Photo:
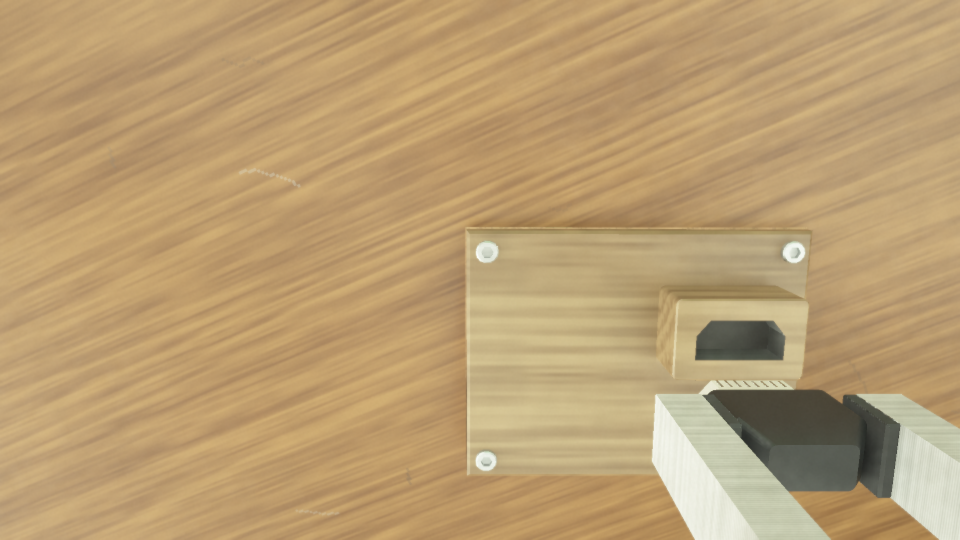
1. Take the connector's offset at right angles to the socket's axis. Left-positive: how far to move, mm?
-8.7 mm

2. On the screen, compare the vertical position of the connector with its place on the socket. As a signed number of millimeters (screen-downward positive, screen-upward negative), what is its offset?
+5.8 mm
